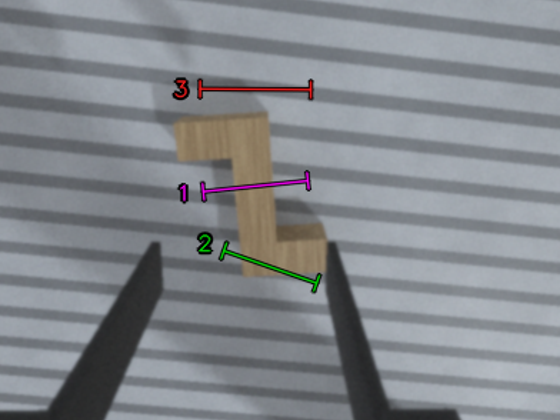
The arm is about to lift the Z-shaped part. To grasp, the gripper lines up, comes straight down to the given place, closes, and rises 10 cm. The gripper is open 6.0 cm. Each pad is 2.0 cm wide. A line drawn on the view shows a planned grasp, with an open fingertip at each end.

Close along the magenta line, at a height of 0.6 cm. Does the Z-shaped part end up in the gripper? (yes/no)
yes
